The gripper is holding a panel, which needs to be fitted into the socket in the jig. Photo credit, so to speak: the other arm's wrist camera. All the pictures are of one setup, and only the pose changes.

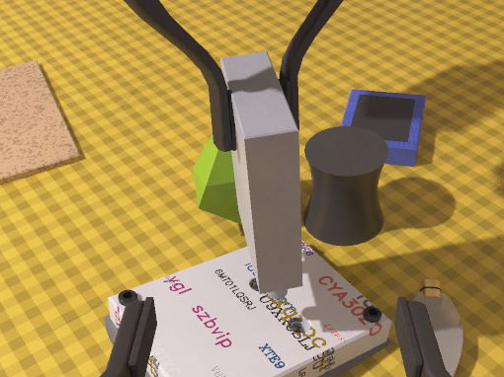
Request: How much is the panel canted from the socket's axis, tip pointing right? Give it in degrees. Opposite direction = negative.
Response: 7
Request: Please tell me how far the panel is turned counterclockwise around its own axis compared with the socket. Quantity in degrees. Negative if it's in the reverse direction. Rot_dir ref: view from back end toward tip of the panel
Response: -24
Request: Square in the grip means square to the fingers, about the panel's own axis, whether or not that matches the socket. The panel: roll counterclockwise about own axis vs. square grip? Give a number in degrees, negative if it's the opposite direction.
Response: -24
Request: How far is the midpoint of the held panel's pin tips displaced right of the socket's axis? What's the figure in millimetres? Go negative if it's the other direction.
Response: -4.8
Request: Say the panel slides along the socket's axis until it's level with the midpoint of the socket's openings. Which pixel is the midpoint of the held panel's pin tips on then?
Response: [267, 293]
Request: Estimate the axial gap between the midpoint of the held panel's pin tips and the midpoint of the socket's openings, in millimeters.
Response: 12.9 mm

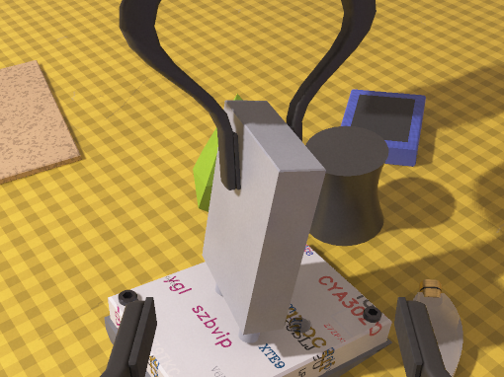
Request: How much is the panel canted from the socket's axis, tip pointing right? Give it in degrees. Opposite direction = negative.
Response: -6
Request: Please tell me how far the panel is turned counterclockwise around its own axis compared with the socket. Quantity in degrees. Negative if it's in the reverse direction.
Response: -13
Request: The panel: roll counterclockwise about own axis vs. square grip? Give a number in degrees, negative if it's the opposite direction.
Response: 0
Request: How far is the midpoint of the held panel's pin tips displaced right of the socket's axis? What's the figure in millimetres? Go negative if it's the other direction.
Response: -15.6
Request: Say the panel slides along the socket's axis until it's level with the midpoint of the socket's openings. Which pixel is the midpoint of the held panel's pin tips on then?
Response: [235, 314]
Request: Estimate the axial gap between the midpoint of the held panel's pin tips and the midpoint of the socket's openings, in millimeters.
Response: 0.7 mm

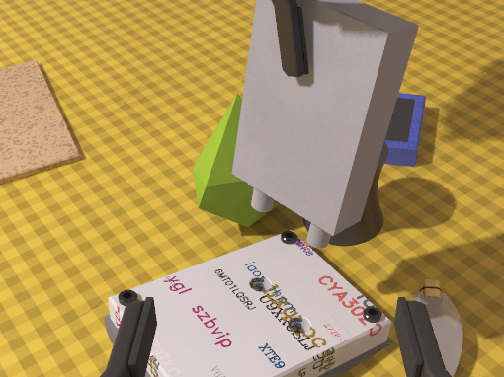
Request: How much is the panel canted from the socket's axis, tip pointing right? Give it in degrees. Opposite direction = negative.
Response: -4
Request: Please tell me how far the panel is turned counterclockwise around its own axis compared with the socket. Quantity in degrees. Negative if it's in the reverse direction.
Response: 13
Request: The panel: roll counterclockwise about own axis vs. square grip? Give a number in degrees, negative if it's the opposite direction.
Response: 0
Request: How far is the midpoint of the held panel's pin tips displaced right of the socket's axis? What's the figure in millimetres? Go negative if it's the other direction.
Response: -0.1
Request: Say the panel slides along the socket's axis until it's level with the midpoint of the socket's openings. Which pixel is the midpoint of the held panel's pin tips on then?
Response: [279, 302]
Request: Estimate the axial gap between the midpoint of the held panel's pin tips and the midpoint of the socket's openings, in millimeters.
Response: 36.3 mm

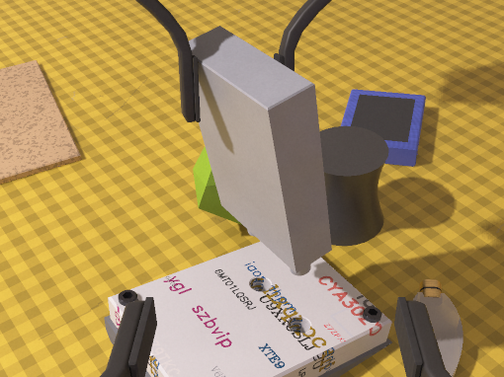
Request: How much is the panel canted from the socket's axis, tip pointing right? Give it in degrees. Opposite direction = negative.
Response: 12
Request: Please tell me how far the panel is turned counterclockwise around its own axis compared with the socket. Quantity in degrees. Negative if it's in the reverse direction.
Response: 1
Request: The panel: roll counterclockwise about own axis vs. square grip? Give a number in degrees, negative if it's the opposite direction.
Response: 23
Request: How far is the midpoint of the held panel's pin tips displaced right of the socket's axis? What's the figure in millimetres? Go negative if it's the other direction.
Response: -2.6
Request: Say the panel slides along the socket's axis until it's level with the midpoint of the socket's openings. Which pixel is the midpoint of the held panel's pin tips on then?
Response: [272, 300]
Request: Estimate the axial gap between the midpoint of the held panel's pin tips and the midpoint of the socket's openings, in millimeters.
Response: 24.8 mm

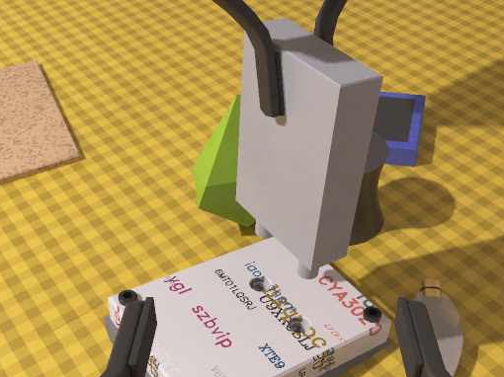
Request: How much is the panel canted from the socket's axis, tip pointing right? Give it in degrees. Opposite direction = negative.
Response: 0
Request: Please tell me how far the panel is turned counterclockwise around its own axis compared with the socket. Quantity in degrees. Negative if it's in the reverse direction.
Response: 0
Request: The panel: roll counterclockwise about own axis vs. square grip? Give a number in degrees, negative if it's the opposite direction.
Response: 0
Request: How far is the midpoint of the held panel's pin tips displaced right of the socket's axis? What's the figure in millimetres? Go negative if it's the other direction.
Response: 0.0
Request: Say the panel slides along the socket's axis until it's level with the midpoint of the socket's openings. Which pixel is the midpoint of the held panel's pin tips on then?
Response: [279, 303]
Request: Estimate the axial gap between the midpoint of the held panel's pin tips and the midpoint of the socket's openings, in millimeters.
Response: 24.5 mm

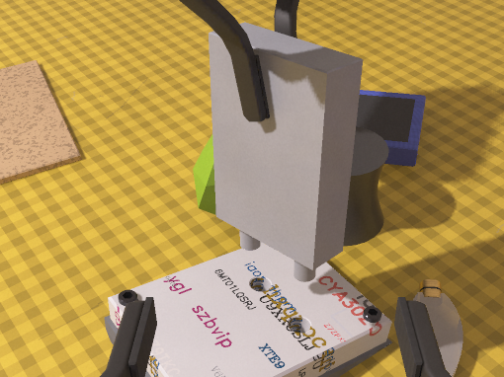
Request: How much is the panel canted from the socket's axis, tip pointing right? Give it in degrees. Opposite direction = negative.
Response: 4
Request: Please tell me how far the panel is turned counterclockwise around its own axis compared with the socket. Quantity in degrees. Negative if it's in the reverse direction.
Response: 11
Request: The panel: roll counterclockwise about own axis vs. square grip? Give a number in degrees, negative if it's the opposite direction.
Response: -12
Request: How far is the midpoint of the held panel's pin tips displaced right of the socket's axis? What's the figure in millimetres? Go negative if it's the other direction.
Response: -2.8
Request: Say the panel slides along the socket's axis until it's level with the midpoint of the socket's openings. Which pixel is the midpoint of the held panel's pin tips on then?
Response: [270, 313]
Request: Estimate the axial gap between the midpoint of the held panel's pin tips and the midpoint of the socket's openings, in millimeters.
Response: 25.4 mm
